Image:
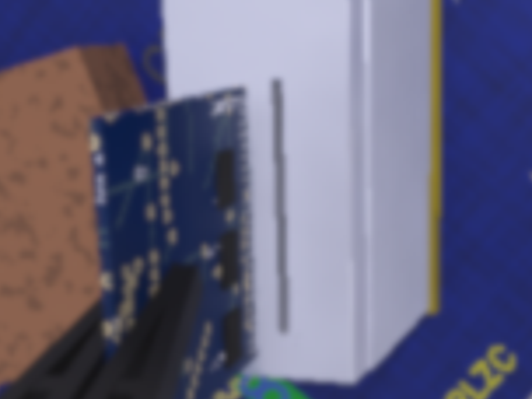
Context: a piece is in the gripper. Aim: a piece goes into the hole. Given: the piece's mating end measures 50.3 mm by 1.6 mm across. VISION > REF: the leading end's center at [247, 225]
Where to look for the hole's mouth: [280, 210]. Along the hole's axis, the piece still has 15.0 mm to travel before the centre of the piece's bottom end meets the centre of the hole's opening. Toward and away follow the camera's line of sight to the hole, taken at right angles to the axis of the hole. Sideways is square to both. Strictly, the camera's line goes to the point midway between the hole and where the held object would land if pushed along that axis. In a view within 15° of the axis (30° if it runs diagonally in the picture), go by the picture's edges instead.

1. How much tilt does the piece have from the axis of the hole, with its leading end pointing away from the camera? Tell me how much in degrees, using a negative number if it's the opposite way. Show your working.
If it were straight, the piece would be seen about 27° from end-on
It's seen about 23° from end-on
Its back end leans 27 - 23 = 4° toward the camera, so its leading end points away from the camera
Answer: 4
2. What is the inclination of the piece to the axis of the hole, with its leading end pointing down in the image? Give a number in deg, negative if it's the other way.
-2
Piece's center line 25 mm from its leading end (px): [192, 257]
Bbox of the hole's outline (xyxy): [271, 79, 289, 334]
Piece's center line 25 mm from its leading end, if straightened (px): [180, 256]
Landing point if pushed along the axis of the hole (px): [280, 209]
